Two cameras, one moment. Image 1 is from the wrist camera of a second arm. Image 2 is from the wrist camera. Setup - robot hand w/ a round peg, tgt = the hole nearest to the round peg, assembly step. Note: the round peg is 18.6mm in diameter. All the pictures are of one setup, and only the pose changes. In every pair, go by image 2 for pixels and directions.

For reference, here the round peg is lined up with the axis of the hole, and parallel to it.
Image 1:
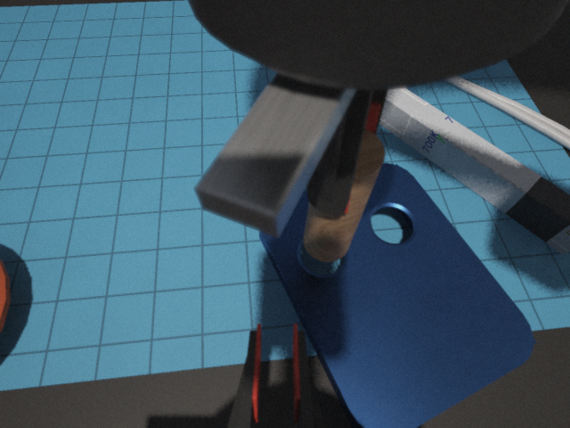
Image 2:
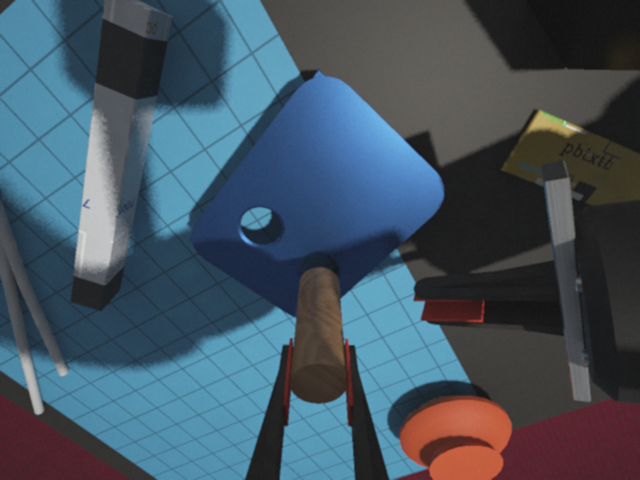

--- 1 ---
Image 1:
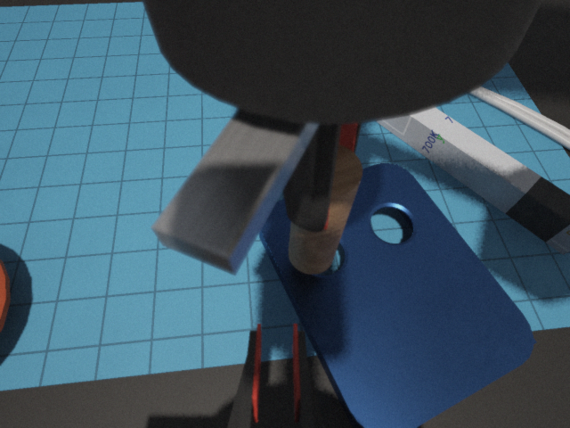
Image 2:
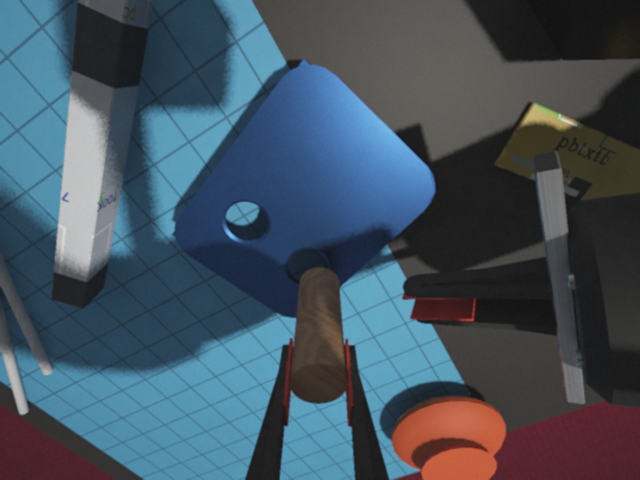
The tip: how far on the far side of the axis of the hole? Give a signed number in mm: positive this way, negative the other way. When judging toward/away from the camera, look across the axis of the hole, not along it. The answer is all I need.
3.6
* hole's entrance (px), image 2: [307, 267]
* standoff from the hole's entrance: 8.5 mm

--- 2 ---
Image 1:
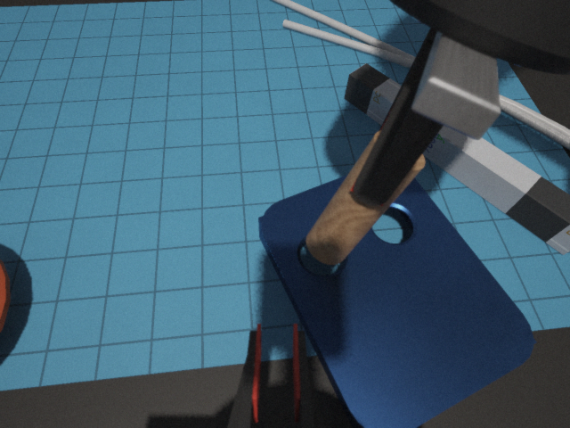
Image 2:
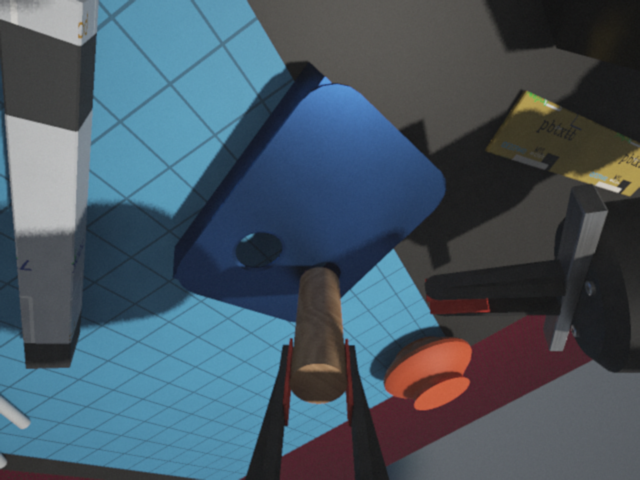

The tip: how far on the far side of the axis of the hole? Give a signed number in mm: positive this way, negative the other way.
-0.9
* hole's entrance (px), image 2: [322, 278]
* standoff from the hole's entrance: 3.4 mm
